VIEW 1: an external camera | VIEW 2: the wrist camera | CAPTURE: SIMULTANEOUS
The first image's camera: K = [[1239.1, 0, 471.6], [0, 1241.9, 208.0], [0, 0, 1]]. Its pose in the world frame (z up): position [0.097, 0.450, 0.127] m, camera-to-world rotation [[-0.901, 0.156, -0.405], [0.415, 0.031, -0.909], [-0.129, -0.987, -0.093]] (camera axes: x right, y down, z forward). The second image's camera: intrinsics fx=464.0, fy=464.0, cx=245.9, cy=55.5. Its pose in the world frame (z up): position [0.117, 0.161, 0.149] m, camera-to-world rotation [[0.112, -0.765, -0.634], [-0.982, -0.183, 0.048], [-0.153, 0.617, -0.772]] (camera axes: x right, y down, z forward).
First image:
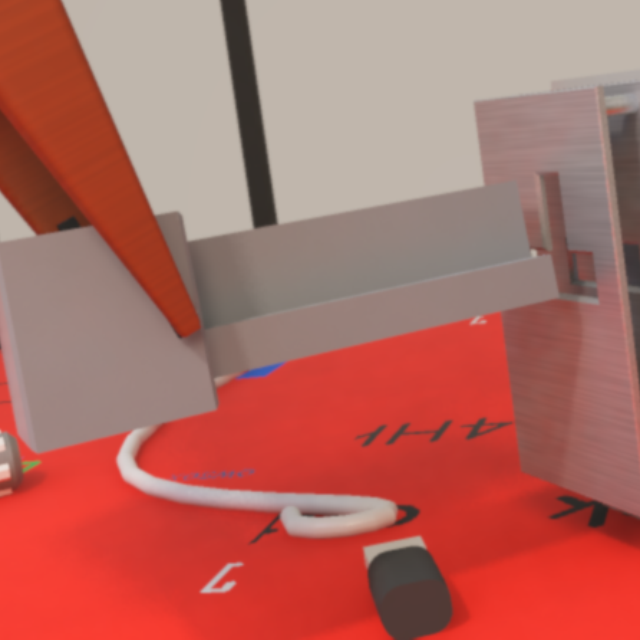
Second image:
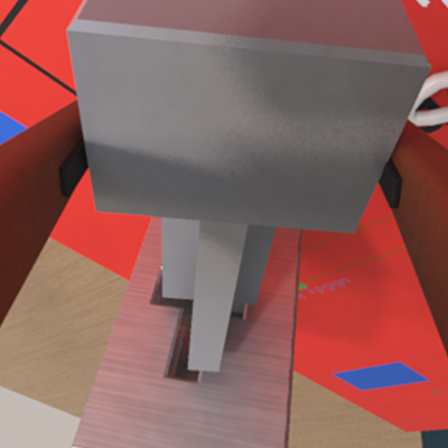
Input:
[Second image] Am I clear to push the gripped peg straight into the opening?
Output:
Not yet. Tilt the gripped peg's tail end 5.0 degrees left, pivoting on its tip. Roll it 7.3 degrees clockwise, as seen from its tail end. Shift the gripped peg 0.0046 m left and 0.0014 m away from the camera. Then slide it straight in.
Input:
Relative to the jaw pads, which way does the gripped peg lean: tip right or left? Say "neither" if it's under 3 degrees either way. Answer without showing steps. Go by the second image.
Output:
left
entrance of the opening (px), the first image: (553, 236)
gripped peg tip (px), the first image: (520, 240)
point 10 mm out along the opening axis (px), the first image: (521, 242)
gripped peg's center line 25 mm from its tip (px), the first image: (431, 259)
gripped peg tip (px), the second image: (207, 315)
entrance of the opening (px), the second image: (194, 322)
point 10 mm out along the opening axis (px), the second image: (192, 309)
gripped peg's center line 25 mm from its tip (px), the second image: (212, 278)
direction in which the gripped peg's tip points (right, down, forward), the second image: [-0.11, 0.78, 0.62]
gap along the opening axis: 0.0073 m
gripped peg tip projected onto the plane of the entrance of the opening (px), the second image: (208, 325)
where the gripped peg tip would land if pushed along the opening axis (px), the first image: (543, 235)
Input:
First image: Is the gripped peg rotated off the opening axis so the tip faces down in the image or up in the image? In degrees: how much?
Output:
0.3 degrees up
